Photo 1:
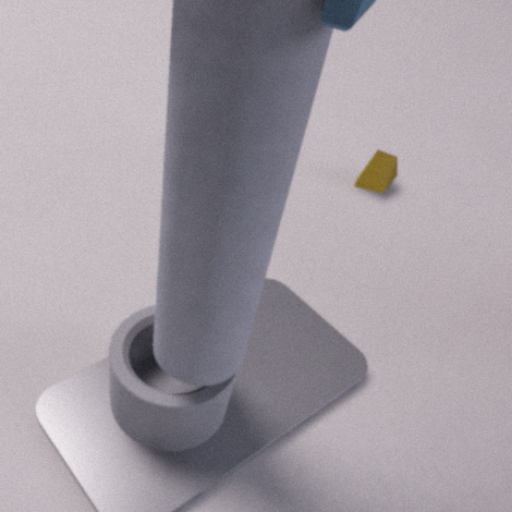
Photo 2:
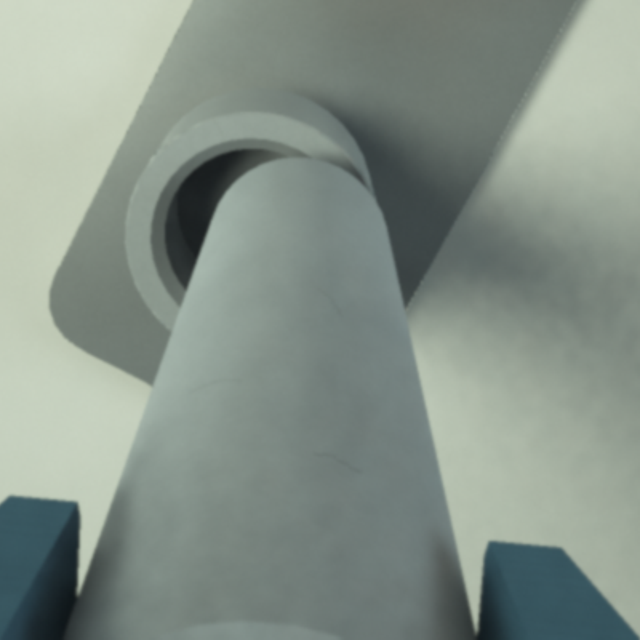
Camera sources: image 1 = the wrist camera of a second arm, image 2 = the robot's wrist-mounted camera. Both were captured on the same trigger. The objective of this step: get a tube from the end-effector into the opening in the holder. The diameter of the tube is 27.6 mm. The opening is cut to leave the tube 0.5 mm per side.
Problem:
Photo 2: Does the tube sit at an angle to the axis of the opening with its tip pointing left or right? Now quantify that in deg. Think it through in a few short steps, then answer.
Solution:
Tip at (298, 245)
50 mm back along its center line: (289, 374)
If it were straight, that would be at (294, 371)
The difference has a component of 4.6 px left
At about 9.13 px/mm, that's 4.6 / 9.13 = 0.5 mm
Its rear end leans asin(0.5 / 50) = 1° that way, so its tip points right
Answer: 1° right

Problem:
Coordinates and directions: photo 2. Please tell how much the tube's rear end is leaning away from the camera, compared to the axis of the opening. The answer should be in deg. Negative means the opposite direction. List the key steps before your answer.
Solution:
If it were straight, the tube would be seen about 16° from end-on
It's seen about 16° from end-on
Its rear end leans 16 - 16 = 0°
Answer: 0

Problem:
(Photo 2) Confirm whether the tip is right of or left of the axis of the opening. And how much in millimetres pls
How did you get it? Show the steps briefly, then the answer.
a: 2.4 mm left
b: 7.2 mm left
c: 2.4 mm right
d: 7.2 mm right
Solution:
Tip at (298, 245), opening at (252, 239)
Gap along the axis ≈ 5.6 mm
Pushed straight in, it lands at (298, 235)
Its miss has a component of 45.6 px right
Scale that way ≈ 6.31 px/mm
Offset = 45.6 / 6.31 = 7.2 mm
Answer: d

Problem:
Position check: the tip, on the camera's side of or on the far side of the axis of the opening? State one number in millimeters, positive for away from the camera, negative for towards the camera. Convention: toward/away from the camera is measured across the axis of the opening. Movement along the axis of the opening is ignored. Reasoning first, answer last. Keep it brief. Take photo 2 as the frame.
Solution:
Photo 2: tip at (298, 245), opening at (252, 239)
Photo 1: tip at (198, 347), opening at (174, 351)
Let g be the gap along the axis, d the offset away from photo 2's camera, and s the offset to the right in photo 2
s ≈ 7.2 mm
In photo 2 it looks -0.4 mm out along the axis: 0.27 g + 0.96 d - 0.07 s = -0.4
In photo 1 it looks 2.0 mm out along the axis: 0.61 g - 0.71 d - 0.35 s = 2.0
Solving: g = 5.7 mm, d = -1.5 mm
Answer: -1.5

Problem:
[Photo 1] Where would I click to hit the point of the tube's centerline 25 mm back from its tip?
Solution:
(207, 290)

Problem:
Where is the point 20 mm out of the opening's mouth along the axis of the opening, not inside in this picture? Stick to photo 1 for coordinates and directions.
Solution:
(179, 308)

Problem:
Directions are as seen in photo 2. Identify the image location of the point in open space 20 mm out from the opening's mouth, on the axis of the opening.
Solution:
(245, 277)

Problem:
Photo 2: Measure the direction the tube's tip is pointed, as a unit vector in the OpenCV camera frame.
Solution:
[0.08, -0.11, 0.99]

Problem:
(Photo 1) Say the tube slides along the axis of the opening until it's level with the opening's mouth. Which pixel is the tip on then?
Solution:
(196, 358)

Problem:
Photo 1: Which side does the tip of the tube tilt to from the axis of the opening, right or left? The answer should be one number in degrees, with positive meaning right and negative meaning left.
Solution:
1

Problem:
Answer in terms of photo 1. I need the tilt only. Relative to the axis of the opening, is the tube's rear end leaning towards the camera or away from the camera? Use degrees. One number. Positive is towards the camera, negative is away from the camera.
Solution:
0

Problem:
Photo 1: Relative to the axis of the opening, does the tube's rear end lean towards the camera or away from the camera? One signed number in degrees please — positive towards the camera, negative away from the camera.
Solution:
0
